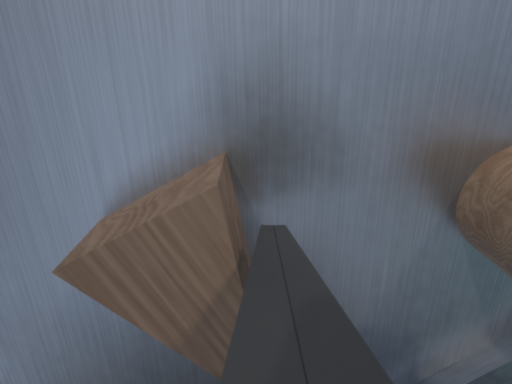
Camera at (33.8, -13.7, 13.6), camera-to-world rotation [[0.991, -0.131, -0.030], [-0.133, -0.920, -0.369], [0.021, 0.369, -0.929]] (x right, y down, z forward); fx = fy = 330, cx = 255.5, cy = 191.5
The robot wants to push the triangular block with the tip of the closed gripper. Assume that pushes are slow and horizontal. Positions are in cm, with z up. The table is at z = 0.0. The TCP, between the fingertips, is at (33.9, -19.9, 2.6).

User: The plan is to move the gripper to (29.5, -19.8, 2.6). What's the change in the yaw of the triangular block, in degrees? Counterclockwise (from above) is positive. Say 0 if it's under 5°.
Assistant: 38

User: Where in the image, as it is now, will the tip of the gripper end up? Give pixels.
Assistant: (158, 246)

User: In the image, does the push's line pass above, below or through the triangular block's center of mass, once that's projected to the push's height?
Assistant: Above it

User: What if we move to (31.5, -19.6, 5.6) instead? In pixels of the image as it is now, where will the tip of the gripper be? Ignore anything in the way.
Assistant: (197, 289)

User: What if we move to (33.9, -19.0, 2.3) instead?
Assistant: (269, 212)

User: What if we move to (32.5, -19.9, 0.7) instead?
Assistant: (238, 218)
